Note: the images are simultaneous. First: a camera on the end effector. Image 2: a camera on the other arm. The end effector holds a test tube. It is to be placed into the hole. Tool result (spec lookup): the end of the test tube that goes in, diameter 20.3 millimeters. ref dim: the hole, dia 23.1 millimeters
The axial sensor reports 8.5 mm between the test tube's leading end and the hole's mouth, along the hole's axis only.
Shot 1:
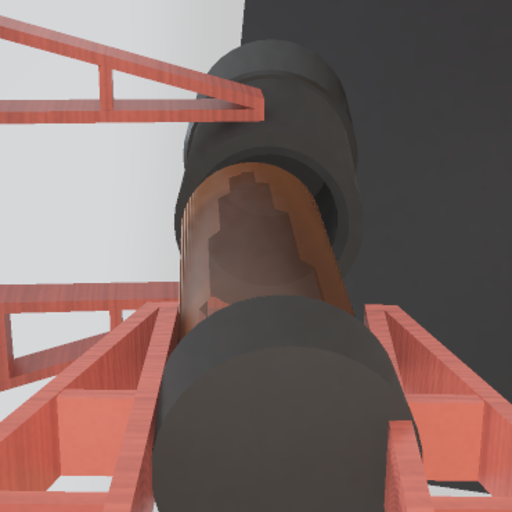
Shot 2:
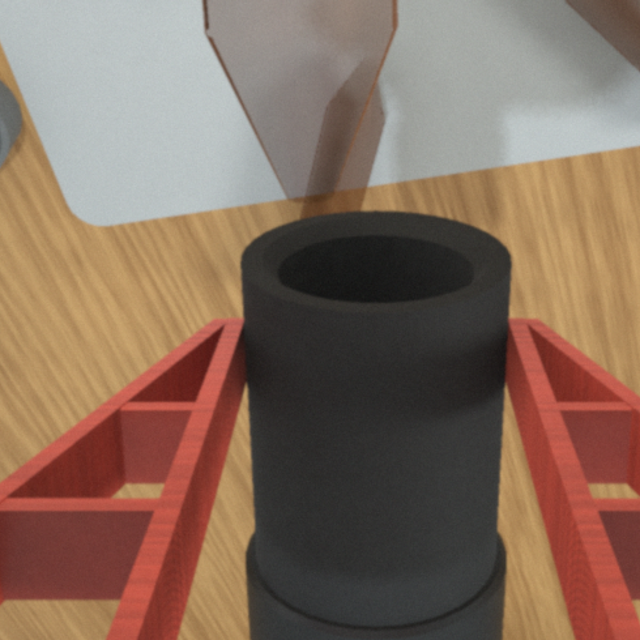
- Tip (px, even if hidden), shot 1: x=246, y=197
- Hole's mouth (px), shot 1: x=268, y=225
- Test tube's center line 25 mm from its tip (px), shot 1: x=253, y=245
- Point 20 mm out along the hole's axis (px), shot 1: x=268, y=266
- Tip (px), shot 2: x=310, y=197
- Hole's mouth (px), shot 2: x=376, y=256
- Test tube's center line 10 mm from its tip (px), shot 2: x=305, y=106
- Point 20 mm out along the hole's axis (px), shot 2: x=376, y=86
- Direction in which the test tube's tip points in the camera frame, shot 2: [0.03, 0.93, 0.37]
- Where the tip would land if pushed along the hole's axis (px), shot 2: x=311, y=267
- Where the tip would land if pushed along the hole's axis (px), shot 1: x=247, y=181
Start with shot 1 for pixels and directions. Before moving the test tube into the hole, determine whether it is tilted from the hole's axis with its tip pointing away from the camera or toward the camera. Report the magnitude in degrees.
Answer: Away, 2°
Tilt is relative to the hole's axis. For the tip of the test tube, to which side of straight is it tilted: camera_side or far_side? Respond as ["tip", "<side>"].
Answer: ["tip", "far_side"]
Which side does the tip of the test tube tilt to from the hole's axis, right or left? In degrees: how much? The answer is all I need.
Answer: Left, 4°
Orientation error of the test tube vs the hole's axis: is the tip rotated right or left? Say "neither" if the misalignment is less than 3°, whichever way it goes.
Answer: Left
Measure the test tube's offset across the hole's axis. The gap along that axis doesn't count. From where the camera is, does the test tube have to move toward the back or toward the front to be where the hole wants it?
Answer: back
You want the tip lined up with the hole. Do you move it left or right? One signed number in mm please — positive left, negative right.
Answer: -3.8
